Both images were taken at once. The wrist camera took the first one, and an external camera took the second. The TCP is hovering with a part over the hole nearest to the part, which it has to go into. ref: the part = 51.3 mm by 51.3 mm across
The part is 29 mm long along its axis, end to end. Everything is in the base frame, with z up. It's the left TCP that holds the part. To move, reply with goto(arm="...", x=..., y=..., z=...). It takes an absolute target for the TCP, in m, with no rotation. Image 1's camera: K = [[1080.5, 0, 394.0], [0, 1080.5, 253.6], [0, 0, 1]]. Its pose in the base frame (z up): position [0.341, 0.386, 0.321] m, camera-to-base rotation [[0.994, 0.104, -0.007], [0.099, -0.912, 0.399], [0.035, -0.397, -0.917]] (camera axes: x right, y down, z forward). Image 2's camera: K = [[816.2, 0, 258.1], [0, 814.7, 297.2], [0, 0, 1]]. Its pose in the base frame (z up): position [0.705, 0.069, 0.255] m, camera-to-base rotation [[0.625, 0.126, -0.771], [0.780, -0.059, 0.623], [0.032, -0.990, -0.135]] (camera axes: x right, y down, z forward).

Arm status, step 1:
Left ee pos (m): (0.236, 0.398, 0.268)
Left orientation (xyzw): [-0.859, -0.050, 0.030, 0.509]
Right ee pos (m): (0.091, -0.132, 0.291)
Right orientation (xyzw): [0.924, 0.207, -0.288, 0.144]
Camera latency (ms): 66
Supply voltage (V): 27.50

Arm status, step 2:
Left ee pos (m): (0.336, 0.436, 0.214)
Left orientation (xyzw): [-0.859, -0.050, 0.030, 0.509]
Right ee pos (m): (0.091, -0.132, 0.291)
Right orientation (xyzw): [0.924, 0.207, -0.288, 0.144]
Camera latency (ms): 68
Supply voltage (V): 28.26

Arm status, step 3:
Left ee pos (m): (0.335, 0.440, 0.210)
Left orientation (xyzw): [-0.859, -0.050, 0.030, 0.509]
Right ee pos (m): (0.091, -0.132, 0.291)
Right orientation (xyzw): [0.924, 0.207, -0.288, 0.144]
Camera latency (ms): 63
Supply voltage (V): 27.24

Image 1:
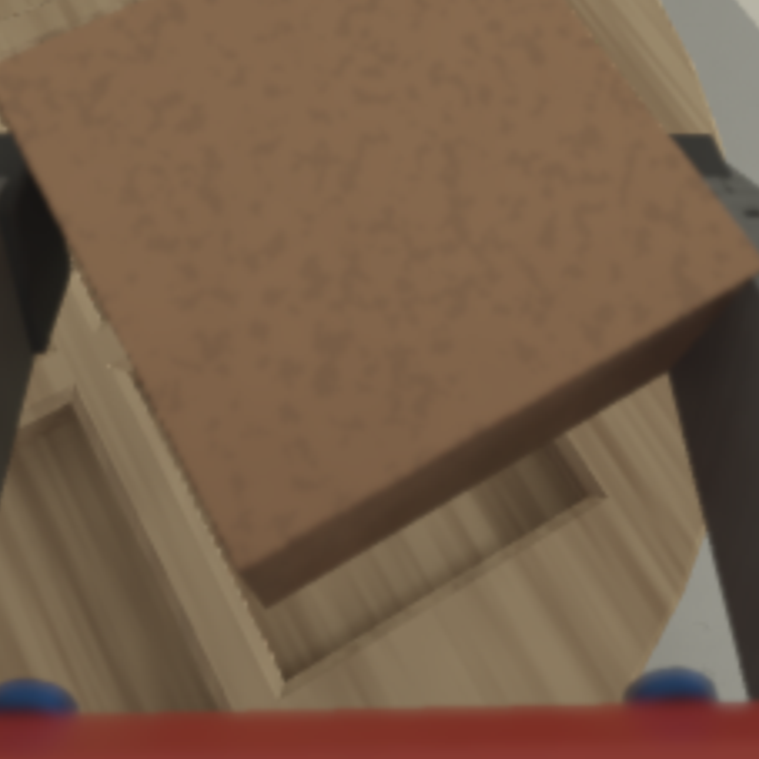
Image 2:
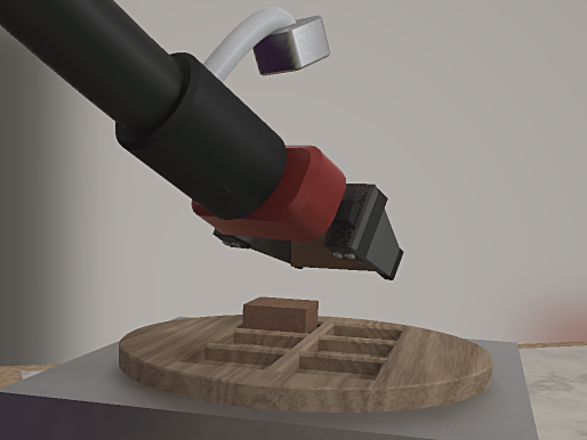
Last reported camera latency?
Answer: 63 ms
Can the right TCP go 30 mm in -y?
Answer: goto(arm="right", x=0.091, y=-0.162, z=0.291)
